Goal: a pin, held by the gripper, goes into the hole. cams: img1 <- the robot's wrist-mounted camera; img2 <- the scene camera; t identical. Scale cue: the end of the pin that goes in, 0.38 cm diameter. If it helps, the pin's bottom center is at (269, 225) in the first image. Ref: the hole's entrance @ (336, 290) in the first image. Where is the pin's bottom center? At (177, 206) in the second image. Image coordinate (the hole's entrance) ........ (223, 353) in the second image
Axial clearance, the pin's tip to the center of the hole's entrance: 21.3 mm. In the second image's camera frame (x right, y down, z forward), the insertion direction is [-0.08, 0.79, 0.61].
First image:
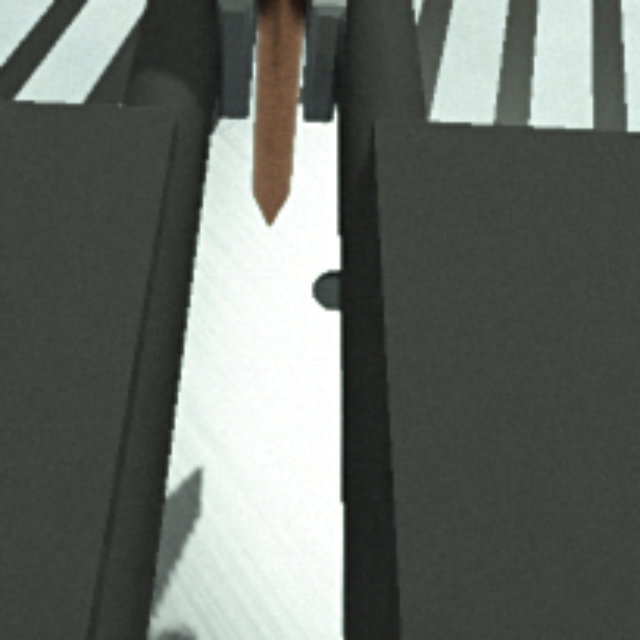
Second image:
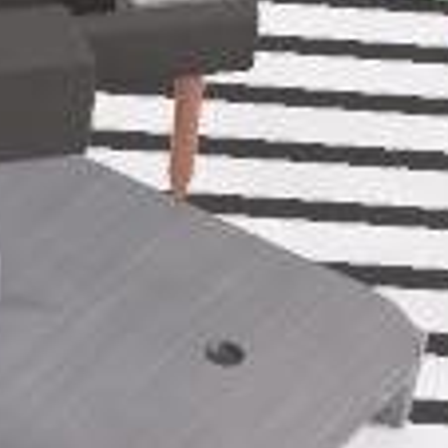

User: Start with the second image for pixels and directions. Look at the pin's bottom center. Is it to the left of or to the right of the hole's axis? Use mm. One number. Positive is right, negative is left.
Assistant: -10.5

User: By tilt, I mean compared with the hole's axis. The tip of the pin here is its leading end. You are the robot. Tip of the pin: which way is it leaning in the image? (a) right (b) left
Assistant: a

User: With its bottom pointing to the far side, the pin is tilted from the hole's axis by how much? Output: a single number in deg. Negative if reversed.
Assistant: 1

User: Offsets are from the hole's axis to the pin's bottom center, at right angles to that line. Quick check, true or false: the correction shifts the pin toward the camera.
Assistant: True

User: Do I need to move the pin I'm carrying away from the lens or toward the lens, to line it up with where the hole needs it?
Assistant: I need to move it toward the lens.
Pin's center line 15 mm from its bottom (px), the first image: (275, 122)
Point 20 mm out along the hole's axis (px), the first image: (352, 178)
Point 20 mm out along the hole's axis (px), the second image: (244, 244)
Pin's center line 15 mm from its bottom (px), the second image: (186, 119)
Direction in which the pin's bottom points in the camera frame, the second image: [-0.03, 0.78, 0.62]
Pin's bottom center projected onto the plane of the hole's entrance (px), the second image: (156, 322)
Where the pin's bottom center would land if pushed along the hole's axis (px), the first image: (261, 346)

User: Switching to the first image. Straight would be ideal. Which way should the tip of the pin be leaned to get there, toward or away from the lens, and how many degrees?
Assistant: Toward the lens, 3°

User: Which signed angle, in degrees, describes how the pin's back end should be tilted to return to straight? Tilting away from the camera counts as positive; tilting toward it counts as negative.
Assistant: +3°

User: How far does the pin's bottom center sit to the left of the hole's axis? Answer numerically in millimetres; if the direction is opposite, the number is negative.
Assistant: 8.0
